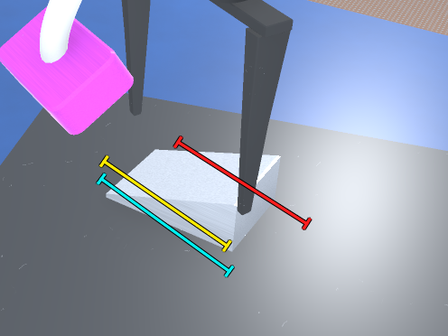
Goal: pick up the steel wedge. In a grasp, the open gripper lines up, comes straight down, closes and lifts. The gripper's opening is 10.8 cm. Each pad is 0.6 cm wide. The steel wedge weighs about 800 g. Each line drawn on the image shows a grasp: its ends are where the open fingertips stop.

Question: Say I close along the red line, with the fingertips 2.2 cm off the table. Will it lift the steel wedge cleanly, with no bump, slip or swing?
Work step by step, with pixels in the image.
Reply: Open fingertips: [178, 142] and [306, 223]
Way in: clear.
The fingers overlap it by 1.3 cm from their tips.
They meet a corner or a slope.
That's too steep for friction to hold.
Answer: No
